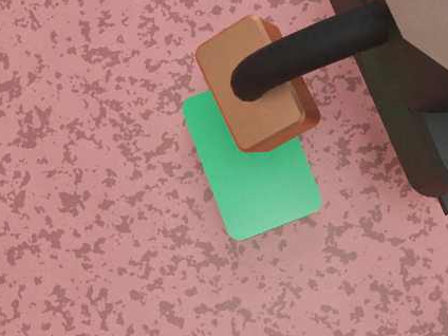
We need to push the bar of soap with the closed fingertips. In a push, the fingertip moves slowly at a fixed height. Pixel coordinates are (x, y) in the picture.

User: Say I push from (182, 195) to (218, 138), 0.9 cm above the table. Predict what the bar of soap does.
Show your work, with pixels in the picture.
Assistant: In the picture, it goes mostly up.
The center of mass is at (252, 157).
The push's line passes left of the center of mass.
Pushing up, left of the center of mass, turns it clockwise.
Answer: It slides, and turns clockwise by about 20° (seen from above).
